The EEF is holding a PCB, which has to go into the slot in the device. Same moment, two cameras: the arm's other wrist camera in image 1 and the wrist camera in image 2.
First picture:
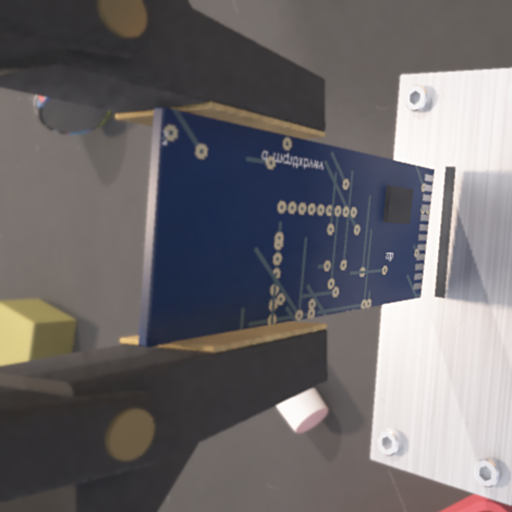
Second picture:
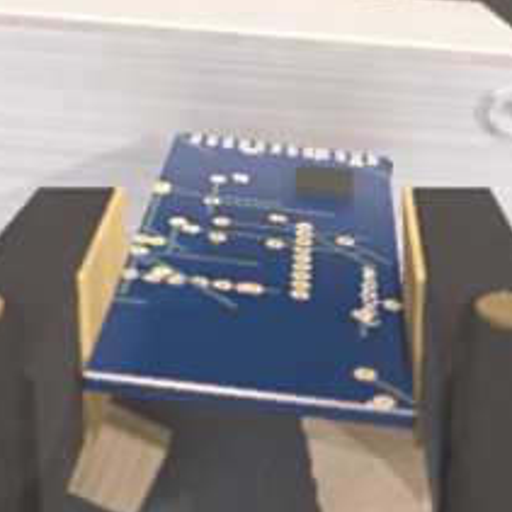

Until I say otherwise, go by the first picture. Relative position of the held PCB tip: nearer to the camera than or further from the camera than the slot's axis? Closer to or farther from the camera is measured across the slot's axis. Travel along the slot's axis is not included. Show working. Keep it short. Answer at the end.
The first picture: tip at (424, 233), slot at (445, 232)
The second picture: tip at (281, 150), slot at (285, 162)
Let g be the gap along the axis, d the offset away from the first picture's camera, and s the offset downward in the first picture
s ≈ 0.6 mm
In the first picture it looks 4.1 mm out along the axis: 0.52 g + 0.85 d = 4.1
In the second picture it looks -1.5 mm out along the axis: 0.22 g - 0.98 d - 0.02 s = -1.5
Solving: g = 4.0 mm, d = 2.4 mm
=> Further

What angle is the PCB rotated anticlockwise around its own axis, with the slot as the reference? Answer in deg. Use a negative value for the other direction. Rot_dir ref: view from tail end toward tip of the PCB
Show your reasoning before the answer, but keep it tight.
Across its tip, its midline runs from (418, 297) to (431, 169)
Matched to the slot, that would run from (420, 297) to (429, 168)
So it's rolled about 2° clockwise
=> -2

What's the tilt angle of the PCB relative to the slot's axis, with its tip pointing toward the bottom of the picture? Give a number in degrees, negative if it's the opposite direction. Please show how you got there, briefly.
Tip at (424, 233)
50 mm back along its center line: (248, 230)
If it were straight, that would be at (222, 220)
The difference has a component of 8.0 px toward the bottom of the picture
At about 7.45 px/mm, that's 8.0 / 7.45 = 1.1 mm
Its tail end leans asin(1.1 / 50) = 1° that way, so its tip points toward the top of the picture
=> -1

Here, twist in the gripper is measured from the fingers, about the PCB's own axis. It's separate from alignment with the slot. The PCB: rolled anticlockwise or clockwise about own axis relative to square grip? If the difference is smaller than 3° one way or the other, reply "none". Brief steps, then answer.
Across its tip, its midline runs from (418, 297) to (431, 169)
Square in the fingers, that would run from (425, 298) to (424, 168)
So it's rolled about 7° clockwise
=> Clockwise

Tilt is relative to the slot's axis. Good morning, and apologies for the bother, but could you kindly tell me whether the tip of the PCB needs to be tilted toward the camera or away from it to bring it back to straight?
Toward

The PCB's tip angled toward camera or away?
away

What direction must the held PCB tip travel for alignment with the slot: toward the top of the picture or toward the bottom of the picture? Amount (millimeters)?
0.6 mm up

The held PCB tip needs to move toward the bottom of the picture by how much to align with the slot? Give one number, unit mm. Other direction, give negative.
-0.6
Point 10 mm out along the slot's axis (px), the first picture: (418, 230)
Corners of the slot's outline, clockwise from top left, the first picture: (445, 166), (456, 166), (444, 298), (434, 297)
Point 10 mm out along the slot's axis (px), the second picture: (284, 180)
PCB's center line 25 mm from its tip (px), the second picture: (272, 221)
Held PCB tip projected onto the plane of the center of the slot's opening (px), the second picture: (282, 143)
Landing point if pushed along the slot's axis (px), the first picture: (435, 234)

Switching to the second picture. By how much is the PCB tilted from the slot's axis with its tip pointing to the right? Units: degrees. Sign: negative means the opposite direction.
2

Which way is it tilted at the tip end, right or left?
right
